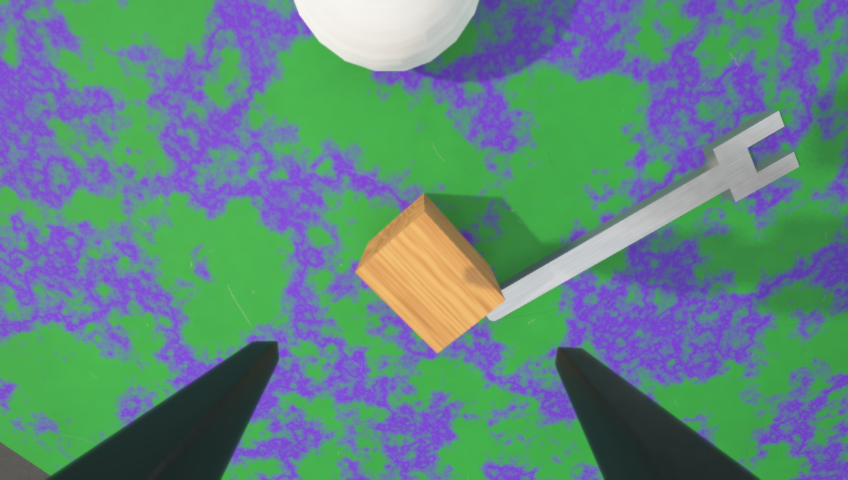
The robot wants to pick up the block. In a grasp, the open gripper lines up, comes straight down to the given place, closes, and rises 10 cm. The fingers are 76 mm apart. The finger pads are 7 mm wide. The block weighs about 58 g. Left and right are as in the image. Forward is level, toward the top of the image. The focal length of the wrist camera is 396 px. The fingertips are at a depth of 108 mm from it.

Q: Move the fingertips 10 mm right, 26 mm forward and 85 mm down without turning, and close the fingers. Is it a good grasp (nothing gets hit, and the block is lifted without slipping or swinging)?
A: No.

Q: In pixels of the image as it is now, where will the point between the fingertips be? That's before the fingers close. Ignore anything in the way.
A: [442, 199]

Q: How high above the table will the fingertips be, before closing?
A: 25 mm

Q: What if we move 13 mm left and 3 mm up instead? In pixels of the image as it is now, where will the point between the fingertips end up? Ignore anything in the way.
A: [368, 358]

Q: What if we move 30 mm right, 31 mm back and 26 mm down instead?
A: [503, 388]

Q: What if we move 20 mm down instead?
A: [418, 317]

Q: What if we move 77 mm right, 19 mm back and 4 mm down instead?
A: [678, 401]
